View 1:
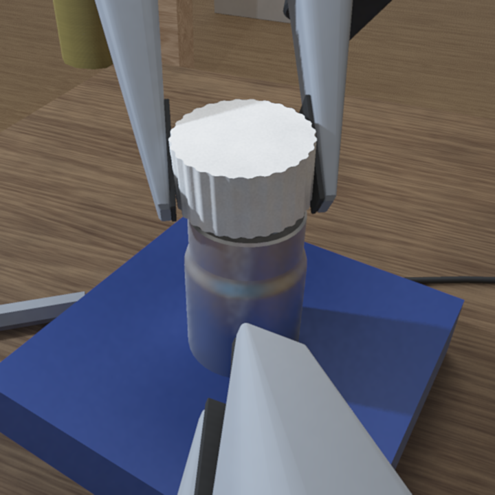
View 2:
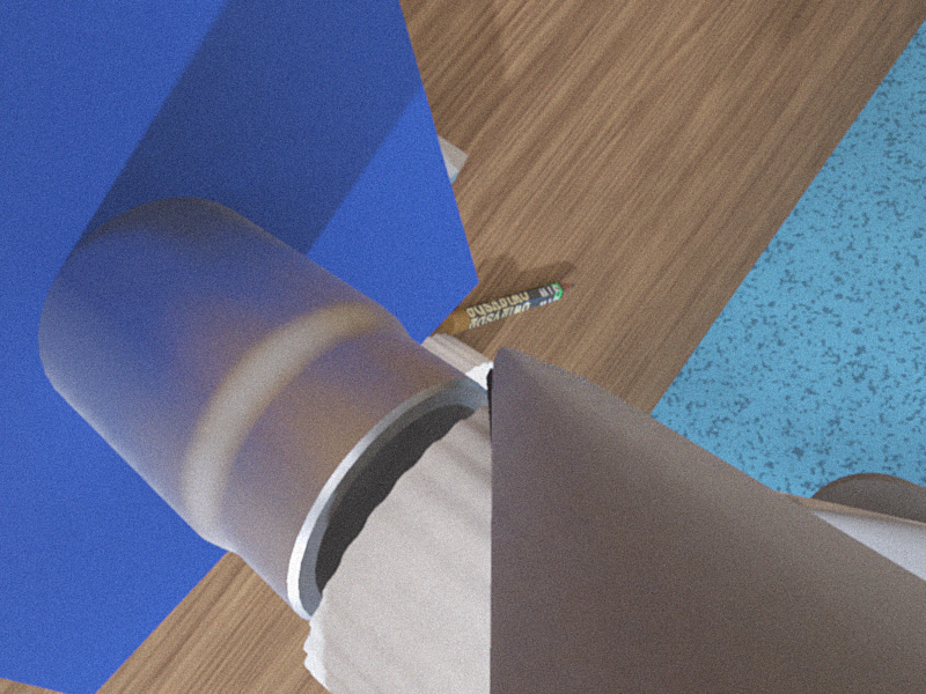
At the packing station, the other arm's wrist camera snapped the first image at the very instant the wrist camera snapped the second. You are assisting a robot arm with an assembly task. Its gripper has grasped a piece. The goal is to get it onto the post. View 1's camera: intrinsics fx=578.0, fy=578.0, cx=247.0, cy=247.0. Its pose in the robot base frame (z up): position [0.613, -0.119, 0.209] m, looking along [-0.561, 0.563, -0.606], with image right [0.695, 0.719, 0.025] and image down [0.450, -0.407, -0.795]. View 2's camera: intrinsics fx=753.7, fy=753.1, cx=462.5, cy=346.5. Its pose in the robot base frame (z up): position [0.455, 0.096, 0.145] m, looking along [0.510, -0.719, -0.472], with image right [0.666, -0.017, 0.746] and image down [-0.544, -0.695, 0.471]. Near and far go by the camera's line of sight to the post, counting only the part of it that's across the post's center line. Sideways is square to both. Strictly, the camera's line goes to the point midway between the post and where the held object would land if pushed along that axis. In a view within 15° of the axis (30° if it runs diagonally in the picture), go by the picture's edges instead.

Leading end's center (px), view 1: (243, 193)
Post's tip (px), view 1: (247, 208)
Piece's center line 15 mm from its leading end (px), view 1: (243, 157)
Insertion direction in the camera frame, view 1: [-0.03, 0.79, 0.61]
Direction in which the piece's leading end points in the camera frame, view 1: [0.01, 0.74, 0.68]
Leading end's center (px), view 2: (426, 536)
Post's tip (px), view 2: (406, 505)
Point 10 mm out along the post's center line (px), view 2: (456, 545)
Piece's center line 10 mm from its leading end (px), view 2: (481, 580)
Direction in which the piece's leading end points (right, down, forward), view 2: [-0.77, -0.51, 0.38]
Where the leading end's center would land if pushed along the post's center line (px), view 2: (398, 513)
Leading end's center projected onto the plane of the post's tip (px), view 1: (243, 207)
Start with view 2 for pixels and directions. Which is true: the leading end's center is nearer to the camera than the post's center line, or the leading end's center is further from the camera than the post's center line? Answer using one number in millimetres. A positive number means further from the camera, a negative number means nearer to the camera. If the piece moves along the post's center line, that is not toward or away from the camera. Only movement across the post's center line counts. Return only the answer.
0
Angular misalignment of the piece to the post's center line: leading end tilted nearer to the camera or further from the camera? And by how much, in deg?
6 degrees nearer
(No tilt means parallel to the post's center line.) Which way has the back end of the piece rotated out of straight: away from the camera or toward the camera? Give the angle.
Away from the camera, 6°
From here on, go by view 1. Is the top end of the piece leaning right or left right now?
Left
